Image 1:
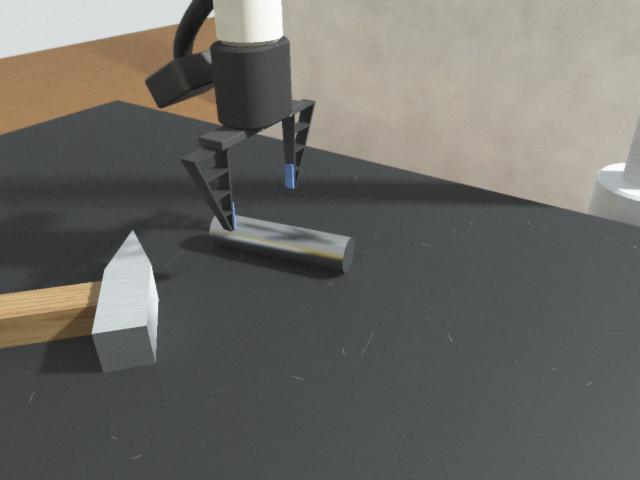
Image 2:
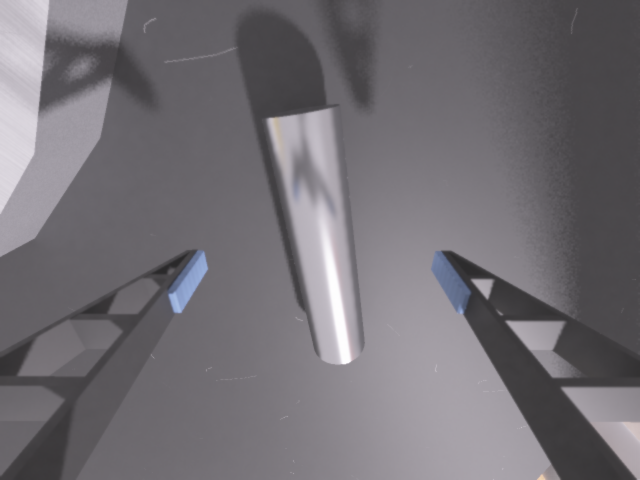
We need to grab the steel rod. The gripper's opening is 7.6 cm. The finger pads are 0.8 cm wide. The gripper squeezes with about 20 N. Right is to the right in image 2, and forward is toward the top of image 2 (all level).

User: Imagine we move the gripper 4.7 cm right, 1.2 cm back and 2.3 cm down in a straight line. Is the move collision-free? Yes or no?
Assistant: No
